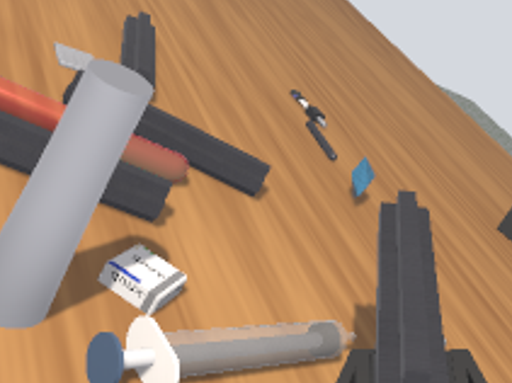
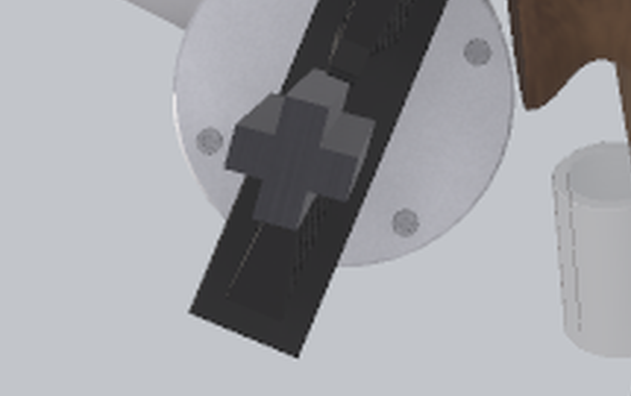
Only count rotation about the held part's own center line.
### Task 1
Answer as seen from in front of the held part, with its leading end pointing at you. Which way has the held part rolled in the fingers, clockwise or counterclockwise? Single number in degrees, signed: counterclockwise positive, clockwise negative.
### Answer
8
